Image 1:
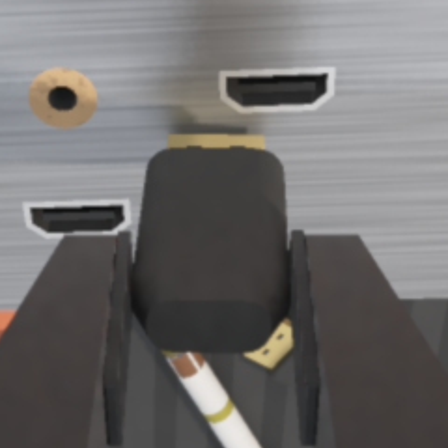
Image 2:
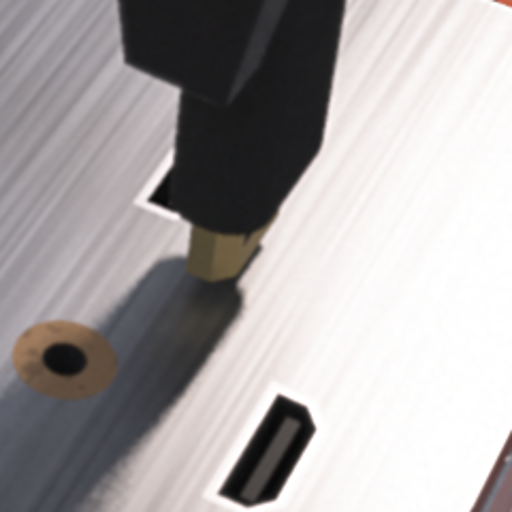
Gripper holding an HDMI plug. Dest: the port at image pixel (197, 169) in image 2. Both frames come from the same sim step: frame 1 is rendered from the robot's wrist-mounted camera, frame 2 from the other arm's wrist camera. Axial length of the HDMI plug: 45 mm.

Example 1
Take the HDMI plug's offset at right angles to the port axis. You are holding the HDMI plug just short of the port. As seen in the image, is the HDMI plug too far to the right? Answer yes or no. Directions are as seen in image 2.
Yes

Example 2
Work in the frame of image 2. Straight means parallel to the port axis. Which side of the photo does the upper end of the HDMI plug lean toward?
The left.

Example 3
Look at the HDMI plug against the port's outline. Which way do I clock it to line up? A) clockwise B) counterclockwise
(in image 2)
B

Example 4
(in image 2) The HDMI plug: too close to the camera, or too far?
Too close

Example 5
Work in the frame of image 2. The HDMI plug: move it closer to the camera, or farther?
Farther

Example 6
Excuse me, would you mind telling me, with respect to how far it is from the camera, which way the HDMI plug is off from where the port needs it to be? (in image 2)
Too near the camera
